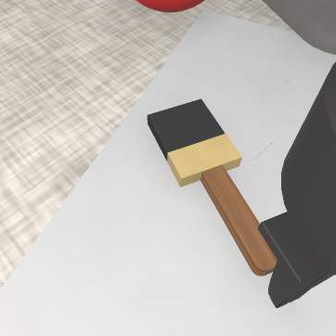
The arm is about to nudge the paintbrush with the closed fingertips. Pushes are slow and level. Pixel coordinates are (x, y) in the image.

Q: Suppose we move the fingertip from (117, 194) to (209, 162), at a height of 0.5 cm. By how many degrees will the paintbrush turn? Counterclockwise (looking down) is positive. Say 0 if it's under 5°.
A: 0

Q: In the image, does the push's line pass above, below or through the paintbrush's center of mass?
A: Through it

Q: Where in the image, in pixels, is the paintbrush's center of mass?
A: (205, 163)
